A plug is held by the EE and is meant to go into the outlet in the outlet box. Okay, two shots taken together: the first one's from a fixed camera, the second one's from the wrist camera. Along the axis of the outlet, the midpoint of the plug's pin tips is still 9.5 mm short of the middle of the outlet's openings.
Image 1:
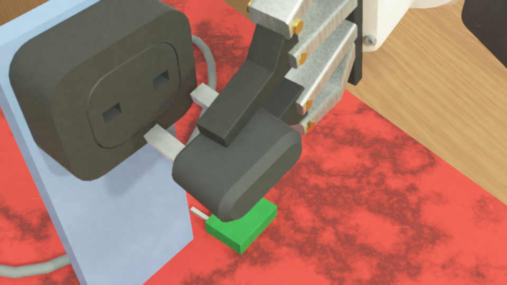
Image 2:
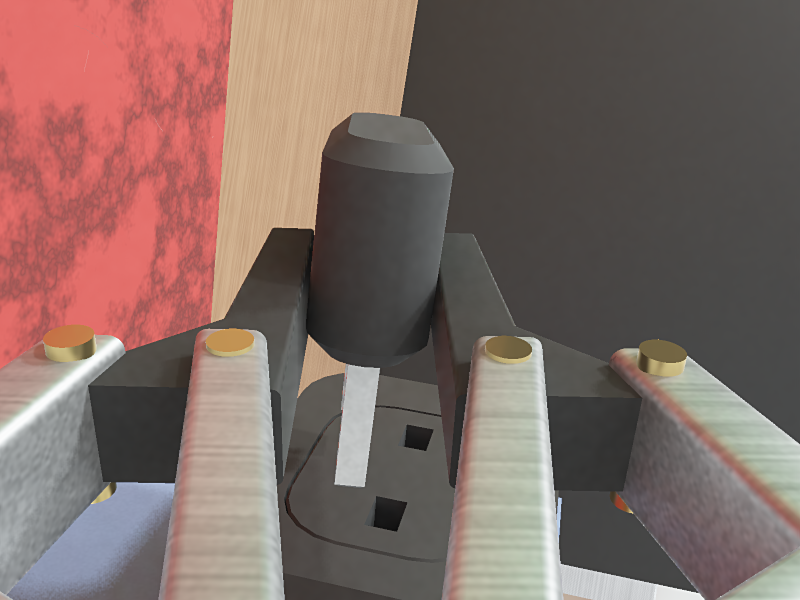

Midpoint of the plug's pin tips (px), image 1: (174, 111)
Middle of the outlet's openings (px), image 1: (137, 96)
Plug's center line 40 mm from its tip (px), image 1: (253, 170)
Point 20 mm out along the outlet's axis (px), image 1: (177, 122)
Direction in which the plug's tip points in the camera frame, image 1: [-0.69, -0.49, 0.52]
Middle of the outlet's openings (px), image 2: (402, 472)
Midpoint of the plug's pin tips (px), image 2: (351, 437)
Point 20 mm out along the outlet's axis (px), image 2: (413, 361)
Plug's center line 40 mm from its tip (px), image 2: (383, 172)
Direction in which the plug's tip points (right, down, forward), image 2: [-0.13, 0.94, 0.31]
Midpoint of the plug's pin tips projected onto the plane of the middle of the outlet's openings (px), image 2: (348, 490)
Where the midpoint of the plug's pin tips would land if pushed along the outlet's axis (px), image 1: (156, 99)
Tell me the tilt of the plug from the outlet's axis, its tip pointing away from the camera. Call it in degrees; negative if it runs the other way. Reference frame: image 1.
4
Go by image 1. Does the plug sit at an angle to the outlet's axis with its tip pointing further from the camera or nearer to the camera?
Further
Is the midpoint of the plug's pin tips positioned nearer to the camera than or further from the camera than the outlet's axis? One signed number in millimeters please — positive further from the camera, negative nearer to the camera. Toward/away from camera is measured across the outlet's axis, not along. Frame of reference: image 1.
9.8
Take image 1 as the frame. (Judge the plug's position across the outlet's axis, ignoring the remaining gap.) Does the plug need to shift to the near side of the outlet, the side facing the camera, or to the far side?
near
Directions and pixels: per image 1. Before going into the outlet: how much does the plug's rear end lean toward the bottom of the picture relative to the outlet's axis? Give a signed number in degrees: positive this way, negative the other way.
3
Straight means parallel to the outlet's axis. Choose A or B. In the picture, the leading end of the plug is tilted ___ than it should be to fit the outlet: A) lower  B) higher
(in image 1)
B
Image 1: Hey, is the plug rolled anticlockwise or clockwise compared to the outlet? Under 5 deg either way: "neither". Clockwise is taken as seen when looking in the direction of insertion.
Anticlockwise
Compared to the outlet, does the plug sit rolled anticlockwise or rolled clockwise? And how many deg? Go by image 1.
Anticlockwise, 14 deg
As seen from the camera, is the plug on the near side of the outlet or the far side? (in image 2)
near
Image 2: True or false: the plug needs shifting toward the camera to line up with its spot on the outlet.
False
